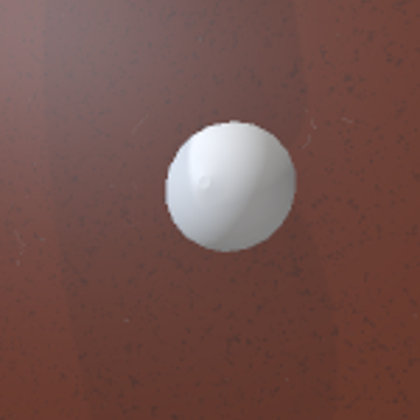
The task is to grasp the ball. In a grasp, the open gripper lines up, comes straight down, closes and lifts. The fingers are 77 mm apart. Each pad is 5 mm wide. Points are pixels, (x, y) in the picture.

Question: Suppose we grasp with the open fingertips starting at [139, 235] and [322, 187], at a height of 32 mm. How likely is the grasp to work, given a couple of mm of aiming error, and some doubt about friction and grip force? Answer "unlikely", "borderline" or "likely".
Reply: borderline
